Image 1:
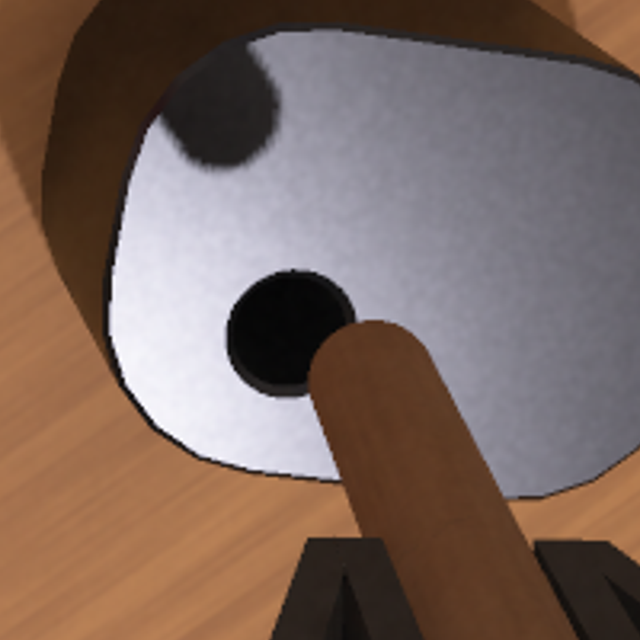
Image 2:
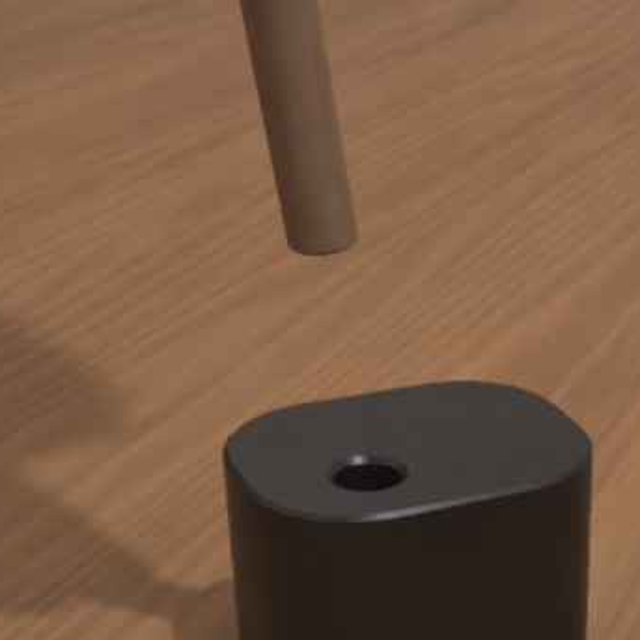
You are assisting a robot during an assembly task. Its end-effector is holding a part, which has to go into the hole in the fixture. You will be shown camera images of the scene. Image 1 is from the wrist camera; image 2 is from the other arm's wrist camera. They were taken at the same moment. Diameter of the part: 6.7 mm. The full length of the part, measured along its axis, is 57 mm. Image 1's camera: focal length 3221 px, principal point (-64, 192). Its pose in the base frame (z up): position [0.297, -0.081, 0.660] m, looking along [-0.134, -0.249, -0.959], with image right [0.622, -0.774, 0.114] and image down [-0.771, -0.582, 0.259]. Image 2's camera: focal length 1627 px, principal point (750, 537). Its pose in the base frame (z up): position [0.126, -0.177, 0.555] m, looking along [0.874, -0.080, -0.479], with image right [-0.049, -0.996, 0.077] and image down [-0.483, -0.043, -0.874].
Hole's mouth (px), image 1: (291, 334)
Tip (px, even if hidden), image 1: (370, 378)
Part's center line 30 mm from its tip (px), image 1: (455, 569)
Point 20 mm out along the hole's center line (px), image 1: (372, 444)
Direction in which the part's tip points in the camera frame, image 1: [0.01, -0.22, 0.97]
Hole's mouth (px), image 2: (367, 473)
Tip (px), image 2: (324, 244)
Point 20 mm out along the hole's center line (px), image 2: (360, 288)
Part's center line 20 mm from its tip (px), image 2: (285, 36)
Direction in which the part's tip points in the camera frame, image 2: [0.04, 0.85, 0.53]
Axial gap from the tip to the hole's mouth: 23.1 mm
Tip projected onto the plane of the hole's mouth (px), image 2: (334, 457)
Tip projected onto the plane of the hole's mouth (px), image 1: (277, 257)
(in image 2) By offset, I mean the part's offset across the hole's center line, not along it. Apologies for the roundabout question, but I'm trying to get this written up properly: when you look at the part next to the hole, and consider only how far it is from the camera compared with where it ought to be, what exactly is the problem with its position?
It's too far from the camera
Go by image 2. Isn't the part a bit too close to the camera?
No
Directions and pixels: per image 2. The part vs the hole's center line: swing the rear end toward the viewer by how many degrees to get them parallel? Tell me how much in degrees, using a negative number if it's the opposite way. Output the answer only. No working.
-1
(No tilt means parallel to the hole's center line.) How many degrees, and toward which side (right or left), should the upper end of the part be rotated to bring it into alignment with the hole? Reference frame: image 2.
7° to the right
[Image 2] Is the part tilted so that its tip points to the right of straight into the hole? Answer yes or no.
yes
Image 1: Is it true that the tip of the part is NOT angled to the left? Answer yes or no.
yes
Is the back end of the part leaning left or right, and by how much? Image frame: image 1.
Left, 7°
